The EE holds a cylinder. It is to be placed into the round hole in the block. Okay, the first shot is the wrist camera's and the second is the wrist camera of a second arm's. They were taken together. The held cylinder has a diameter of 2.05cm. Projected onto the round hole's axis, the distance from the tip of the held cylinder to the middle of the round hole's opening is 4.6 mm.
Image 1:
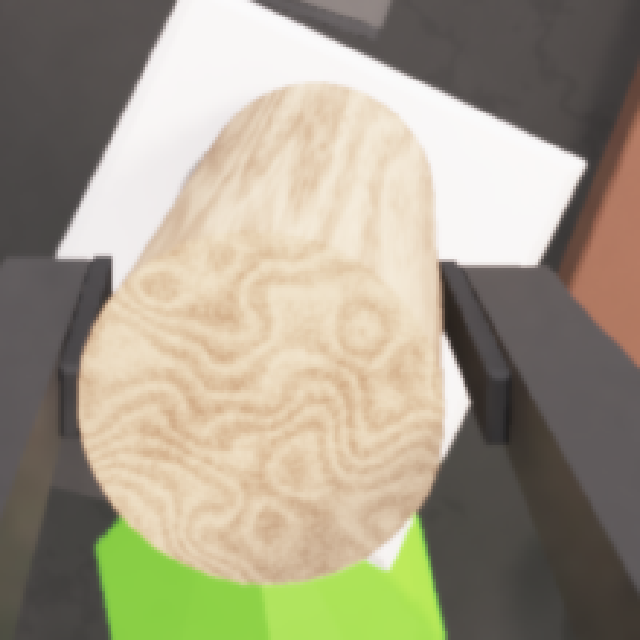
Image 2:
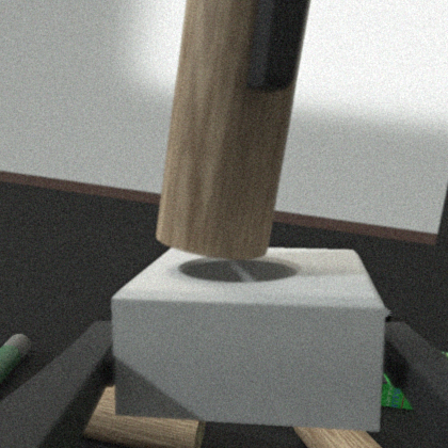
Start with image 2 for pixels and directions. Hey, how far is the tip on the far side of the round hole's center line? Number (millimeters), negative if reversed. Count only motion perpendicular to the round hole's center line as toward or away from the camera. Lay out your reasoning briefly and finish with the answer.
Tip at (212, 242), round hole at (239, 267)
Gap along the axis ≈ 4.6 mm
Pushed straight in, it lands at (212, 266)
Its miss has a component of 0.7 px away from the camera
Scale that way ≈ 1.21 px/mm
Offset = 0.7 / 1.21 = 0.6 mm
Final answer: 0.6
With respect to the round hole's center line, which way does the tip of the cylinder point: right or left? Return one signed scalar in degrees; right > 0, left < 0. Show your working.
Tip at (212, 242)
30 mm back along its center line: (237, 74)
If it were straight, that would be at (211, 72)
The difference has a component of 26.1 px right
At about 5.79 px/mm, that's 26.1 / 5.79 = 4.5 mm
Its tail end leans asin(4.5 / 30) = 9° that way, so its tip points left
Final answer: -9
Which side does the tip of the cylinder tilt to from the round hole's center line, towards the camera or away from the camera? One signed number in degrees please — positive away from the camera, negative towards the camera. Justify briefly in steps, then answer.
If it were straight, the cylinder would be seen about 80° from end-on
It's seen about 76° from end-on
Its tail end leans 80 - 76 = 4° towards the camera, so its tip points away from the camera
Final answer: 4
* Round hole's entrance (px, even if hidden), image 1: (291, 242)
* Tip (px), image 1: (317, 197)
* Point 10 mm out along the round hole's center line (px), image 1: (294, 260)
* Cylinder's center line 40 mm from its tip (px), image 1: (273, 355)
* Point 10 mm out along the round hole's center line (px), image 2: (239, 213)
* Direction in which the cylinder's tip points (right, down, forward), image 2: [-0.15, 0.96, 0.23]
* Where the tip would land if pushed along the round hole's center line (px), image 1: (314, 191)
